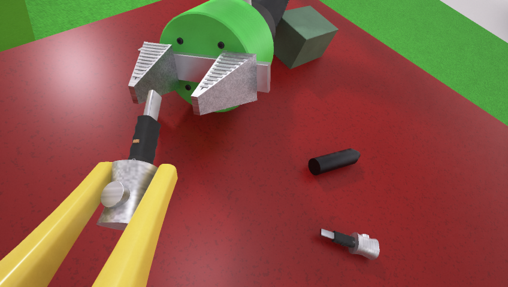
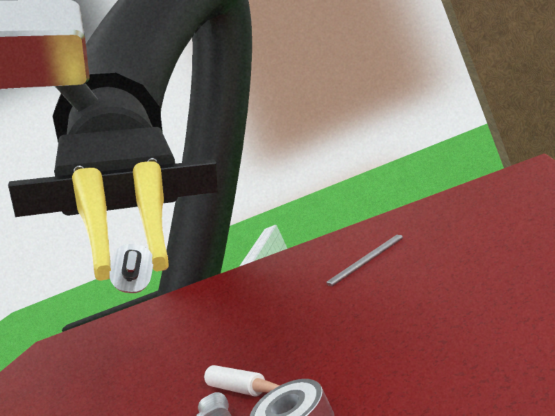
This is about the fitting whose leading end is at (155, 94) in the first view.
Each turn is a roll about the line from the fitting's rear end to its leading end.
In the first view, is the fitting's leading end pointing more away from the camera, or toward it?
Away

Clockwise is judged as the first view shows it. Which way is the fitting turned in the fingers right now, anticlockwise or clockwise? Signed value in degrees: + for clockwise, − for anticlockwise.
-17.3

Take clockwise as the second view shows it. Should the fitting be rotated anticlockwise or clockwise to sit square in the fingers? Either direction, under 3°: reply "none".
Anticlockwise

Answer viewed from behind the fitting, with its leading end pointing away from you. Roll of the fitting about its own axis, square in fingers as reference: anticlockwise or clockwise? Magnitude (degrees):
17.3° anticlockwise
